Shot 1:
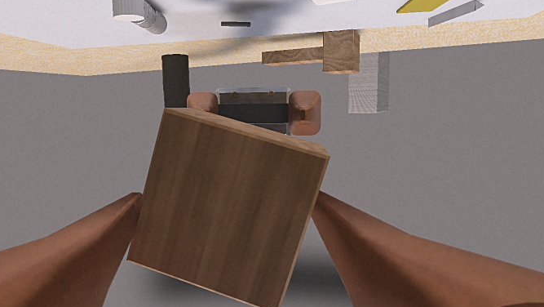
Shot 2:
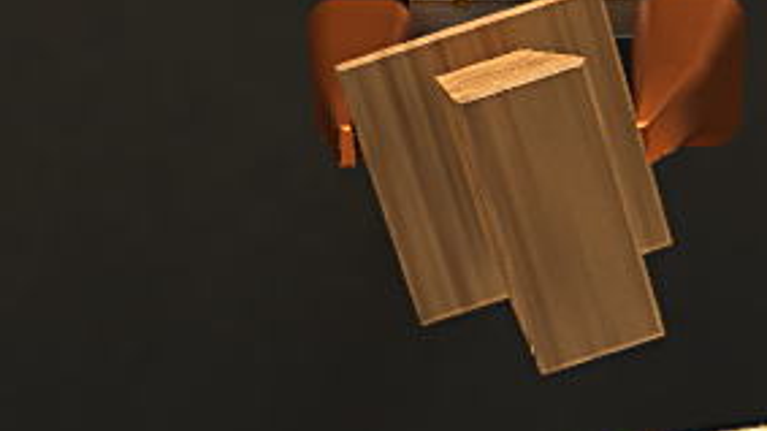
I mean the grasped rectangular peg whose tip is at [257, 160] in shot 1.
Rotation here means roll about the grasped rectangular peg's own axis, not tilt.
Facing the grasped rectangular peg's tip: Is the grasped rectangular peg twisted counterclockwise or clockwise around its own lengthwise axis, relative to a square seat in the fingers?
counterclockwise

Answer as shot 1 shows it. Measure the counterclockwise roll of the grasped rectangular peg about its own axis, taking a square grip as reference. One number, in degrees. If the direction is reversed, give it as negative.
-16.5

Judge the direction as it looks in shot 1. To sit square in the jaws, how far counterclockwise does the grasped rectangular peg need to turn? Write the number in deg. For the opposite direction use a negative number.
+16.5

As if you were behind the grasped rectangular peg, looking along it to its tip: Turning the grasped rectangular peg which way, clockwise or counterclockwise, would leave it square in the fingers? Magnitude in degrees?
16.5 degrees counterclockwise
